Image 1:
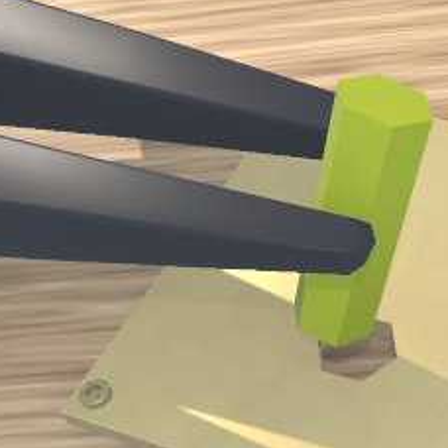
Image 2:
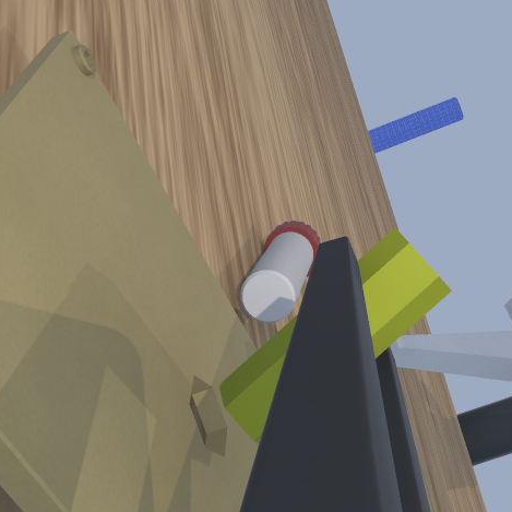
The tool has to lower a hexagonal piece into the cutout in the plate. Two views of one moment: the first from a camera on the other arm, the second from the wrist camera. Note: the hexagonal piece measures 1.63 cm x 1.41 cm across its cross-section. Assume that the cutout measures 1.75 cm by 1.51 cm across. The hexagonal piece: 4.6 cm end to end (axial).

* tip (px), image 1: [332, 317]
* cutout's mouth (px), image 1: [356, 346]
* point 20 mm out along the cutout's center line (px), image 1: [340, 279]
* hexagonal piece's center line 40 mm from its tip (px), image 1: [377, 133]
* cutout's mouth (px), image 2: [209, 416]
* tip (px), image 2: [246, 416]
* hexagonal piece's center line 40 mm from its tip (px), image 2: [400, 279]
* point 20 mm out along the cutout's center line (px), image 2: [302, 382]
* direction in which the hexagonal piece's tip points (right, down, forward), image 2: [-0.74, 0.67, 0.04]
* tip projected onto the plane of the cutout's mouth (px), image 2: [208, 430]
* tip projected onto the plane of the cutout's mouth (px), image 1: [339, 343]

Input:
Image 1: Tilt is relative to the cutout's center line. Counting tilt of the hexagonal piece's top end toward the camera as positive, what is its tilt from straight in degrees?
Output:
-5°

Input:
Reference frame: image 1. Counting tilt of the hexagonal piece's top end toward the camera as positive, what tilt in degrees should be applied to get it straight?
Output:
5°

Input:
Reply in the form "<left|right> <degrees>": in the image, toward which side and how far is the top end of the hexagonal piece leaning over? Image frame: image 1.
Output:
right 21

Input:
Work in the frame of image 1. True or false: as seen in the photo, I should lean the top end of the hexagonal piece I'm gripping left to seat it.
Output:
True

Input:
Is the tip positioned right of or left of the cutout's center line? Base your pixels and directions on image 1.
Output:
left

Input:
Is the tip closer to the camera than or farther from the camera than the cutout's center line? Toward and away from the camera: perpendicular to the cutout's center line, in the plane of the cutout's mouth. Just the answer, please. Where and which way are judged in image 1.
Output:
farther

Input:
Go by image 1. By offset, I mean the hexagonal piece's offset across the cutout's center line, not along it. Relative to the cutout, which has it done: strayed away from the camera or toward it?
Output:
away
